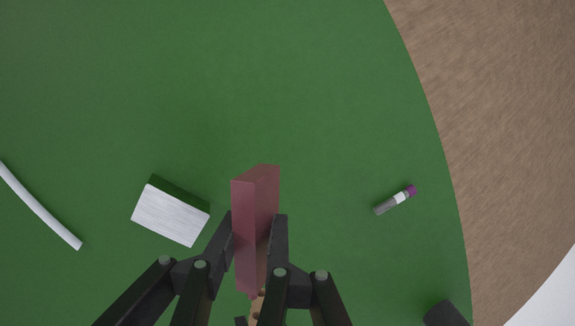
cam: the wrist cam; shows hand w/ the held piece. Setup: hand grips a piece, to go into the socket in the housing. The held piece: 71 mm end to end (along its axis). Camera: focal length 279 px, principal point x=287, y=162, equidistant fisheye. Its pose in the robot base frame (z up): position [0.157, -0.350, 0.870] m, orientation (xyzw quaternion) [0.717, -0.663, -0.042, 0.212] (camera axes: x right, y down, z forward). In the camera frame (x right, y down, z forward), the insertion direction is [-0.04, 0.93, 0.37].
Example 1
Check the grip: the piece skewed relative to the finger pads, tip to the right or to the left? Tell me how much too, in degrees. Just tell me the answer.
Right, 1 degree
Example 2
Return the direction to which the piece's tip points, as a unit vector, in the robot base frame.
[-0.99, -0.06, 0.12]
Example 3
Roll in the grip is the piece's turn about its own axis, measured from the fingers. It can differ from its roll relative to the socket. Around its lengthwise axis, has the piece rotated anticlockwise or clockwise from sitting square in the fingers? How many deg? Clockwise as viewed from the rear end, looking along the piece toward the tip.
Clockwise, 15 degrees
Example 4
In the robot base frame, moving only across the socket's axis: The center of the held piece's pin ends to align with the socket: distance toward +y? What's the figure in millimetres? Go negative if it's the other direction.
0.0
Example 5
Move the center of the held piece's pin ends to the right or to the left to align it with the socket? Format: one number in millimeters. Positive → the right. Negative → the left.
0.0
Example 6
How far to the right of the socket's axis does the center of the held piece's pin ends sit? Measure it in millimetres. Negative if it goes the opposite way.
0.0
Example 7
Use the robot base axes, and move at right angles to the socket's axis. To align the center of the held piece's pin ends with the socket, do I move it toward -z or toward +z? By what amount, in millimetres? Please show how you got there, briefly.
Move to the right ≈ 0.0 mm, along [0.08, -0.99, 0.12]
Move away from the viewer ≈ 0.1 mm, along [0.03, -0.12, -0.99]
z: 0.0 × 0.12 + 0.1 × -0.99 = -0.1 mm
So: -z, 0.1 mm
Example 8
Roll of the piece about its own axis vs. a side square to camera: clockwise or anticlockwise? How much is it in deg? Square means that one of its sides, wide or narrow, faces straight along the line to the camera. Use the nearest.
Clockwise, 23 degrees
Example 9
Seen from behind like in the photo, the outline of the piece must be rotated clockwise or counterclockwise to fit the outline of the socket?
counterclockwise
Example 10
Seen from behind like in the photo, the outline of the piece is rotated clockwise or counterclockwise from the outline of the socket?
clockwise
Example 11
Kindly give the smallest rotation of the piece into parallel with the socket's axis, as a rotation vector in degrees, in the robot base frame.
[1, -8, 1]
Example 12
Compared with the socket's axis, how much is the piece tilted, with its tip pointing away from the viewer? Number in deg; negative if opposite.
-8
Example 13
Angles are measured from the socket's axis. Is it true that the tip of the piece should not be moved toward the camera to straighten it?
Yes
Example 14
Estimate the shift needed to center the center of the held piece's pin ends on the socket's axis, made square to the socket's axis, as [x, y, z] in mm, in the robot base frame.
[0.0, 0.0, -0.1]
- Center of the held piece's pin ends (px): x=258, y=287
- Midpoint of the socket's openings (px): x=259, y=304
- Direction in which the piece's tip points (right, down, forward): [-0.03, 0.97, 0.25]
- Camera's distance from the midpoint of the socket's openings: 18.0 cm
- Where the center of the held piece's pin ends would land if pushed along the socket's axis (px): x=259, y=304
